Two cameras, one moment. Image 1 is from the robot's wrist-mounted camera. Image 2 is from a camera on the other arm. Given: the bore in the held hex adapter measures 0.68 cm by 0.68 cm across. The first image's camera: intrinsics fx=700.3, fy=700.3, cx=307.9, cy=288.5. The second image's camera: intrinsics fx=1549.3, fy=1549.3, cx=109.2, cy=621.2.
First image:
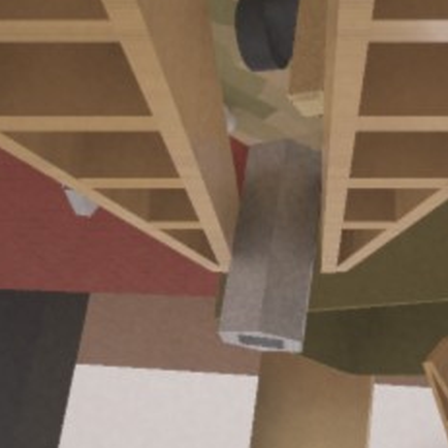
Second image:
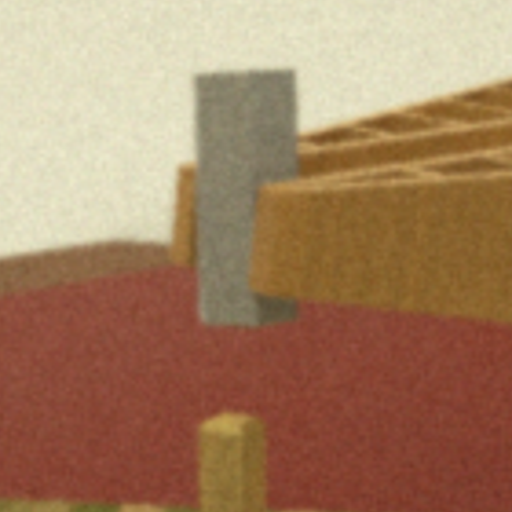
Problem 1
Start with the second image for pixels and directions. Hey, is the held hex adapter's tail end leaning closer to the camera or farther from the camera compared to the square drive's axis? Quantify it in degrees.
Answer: 1° farther
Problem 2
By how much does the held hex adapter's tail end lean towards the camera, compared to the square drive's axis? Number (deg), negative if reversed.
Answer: -1
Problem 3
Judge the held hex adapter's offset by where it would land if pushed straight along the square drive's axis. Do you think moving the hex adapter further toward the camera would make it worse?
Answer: No
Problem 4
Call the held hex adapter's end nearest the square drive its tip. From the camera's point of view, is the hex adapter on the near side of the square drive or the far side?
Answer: The far side.
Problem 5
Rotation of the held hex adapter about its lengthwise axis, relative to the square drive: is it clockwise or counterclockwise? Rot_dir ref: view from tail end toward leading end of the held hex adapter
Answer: Clockwise
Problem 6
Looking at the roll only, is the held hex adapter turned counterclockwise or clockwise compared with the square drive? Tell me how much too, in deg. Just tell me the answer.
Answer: 24° clockwise
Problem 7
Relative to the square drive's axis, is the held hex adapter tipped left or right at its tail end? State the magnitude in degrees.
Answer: 1° left
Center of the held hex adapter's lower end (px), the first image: [288, 158]
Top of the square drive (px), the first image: [310, 108]
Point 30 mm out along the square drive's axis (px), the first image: [290, 278]
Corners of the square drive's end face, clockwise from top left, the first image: [289, 102], [319, 97], [331, 114], [302, 118]
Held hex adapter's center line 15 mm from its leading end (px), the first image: [275, 248]
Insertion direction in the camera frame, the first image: [0.11, -0.95, 0.29]
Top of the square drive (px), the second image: [232, 418]
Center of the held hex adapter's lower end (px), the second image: [248, 319]
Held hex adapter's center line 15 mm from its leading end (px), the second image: [246, 196]
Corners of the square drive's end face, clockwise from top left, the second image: [203, 421], [224, 412], [260, 416], [239, 425]
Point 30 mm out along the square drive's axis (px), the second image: [231, 172]
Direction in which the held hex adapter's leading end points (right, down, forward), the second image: [0.05, 0.94, 0.34]
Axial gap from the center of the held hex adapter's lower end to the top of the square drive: 11.8 mm
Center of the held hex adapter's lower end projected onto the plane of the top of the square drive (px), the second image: [248, 410]
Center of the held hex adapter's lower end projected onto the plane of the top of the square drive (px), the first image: [297, 92]
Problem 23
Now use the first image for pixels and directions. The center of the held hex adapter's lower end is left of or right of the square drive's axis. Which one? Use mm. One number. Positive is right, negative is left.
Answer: -2.5
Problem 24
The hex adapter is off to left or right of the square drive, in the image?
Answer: Left
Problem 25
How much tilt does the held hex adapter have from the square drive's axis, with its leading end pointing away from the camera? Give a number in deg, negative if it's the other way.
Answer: -1
